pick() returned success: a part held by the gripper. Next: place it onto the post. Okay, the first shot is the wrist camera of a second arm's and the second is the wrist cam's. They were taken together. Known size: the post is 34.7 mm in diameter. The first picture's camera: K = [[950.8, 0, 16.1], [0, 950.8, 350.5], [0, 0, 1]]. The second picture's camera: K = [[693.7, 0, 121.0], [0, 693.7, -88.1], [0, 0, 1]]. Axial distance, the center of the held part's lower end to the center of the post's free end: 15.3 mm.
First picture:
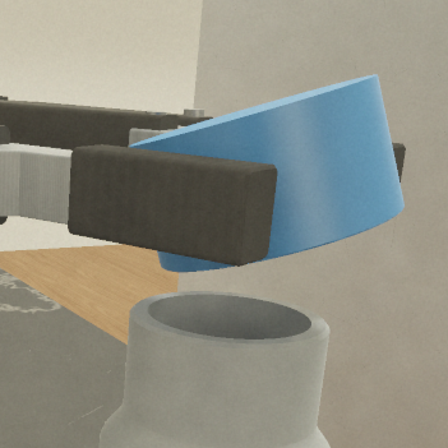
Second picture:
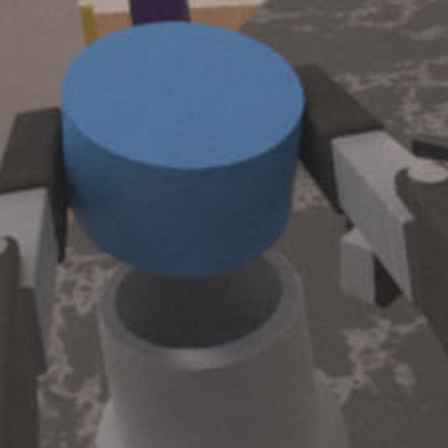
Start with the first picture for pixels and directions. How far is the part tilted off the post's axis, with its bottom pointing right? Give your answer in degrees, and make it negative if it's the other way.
19.0
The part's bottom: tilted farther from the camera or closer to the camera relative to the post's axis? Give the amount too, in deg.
Closer, 1.5°
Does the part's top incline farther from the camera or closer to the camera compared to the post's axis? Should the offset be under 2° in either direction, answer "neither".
neither
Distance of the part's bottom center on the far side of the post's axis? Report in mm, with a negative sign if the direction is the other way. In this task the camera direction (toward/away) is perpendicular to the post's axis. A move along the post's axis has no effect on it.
-3.4
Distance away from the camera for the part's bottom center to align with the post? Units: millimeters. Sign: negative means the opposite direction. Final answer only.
3.4
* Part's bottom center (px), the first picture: (277, 236)
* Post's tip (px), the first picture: (228, 315)
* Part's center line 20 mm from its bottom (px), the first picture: (250, 118)
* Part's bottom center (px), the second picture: (178, 182)
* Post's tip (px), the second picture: (197, 289)
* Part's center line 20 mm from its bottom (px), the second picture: (180, 89)
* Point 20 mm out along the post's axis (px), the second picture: (179, 176)
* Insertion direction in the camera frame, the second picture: [0.15, 0.99, 0.07]
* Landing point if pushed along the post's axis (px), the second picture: (191, 263)
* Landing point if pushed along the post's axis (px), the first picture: (267, 324)
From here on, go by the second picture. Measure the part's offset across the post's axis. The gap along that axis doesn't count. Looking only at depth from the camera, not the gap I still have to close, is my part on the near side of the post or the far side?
It's on the far side.
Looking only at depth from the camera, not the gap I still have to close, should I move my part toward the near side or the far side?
Toward the near side.
